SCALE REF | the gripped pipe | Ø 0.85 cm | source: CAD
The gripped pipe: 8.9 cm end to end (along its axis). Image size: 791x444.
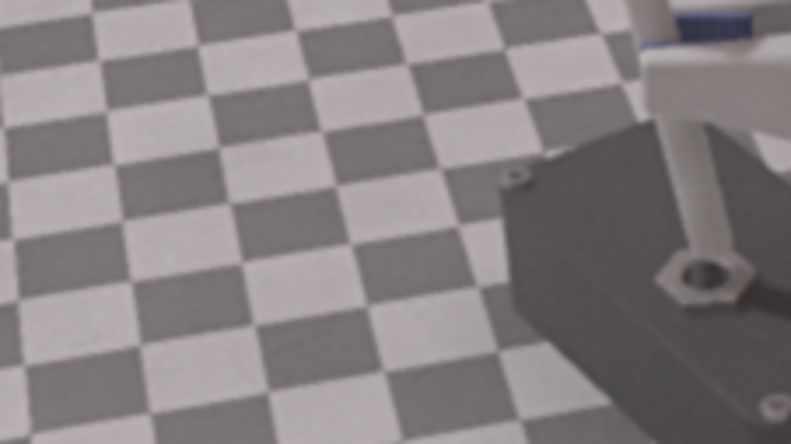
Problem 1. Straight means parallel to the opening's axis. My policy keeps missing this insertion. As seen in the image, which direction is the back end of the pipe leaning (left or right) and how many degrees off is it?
Left, 10 degrees

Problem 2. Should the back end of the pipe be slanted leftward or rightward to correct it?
It should be slanted rightward.

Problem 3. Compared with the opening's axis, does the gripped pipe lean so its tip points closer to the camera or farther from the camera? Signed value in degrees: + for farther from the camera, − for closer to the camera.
1

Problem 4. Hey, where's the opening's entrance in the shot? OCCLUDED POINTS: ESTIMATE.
(706, 273)

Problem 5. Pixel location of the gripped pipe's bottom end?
(712, 245)

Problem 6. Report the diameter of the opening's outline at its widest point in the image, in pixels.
50

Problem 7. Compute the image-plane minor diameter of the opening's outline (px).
29

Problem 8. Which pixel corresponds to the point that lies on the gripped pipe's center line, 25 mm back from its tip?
(684, 143)

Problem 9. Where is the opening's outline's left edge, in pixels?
(681, 274)

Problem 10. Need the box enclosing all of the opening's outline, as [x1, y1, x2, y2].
[681, 259, 731, 288]

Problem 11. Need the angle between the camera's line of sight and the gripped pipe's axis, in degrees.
55

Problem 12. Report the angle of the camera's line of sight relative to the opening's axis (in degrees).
55

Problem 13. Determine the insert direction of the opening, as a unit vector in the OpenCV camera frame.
[0.02, 0.75, 0.66]

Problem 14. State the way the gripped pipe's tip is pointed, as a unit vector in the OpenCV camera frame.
[0.19, 0.72, 0.67]

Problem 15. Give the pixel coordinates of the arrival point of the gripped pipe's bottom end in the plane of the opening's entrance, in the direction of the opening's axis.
(713, 273)

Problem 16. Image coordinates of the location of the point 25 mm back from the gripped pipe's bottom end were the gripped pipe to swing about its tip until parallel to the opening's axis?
(707, 139)

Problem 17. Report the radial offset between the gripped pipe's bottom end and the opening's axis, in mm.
1.4
